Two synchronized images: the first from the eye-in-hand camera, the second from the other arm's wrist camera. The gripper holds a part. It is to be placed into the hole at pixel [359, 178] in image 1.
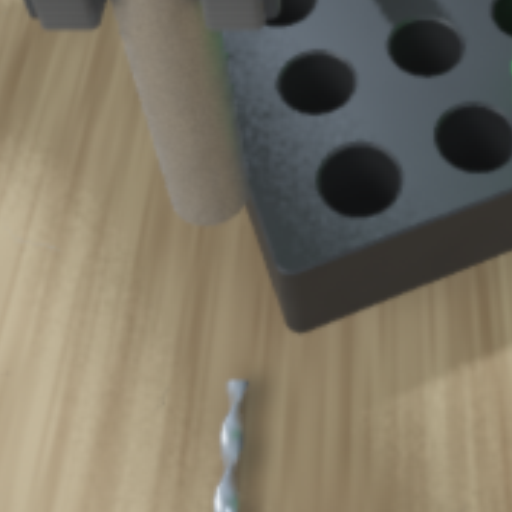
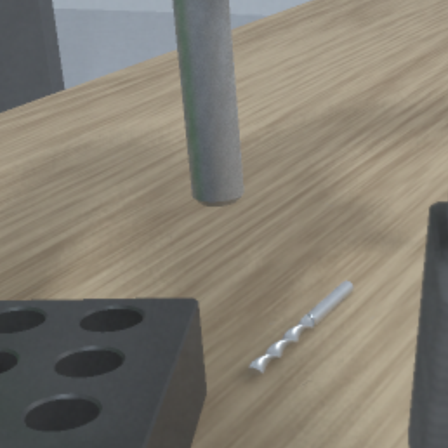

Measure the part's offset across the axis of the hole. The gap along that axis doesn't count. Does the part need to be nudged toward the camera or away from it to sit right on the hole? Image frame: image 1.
Away from it

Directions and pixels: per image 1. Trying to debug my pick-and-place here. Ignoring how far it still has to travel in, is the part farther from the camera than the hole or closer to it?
Closer

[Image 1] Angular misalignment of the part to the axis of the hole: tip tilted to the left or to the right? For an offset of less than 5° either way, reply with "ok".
ok
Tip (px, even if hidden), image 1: (212, 195)
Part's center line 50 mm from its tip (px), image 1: (170, 22)
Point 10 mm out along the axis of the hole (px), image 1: (358, 154)
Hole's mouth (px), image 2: (110, 318)
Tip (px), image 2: (218, 201)
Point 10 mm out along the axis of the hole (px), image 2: (106, 285)
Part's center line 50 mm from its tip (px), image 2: (201, 12)
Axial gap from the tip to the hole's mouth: 30.6 mm
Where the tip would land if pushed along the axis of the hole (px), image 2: (226, 302)
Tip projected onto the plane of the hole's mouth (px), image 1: (231, 271)

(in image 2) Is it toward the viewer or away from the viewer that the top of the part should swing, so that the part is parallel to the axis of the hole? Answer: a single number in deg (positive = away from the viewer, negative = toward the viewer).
-0.3
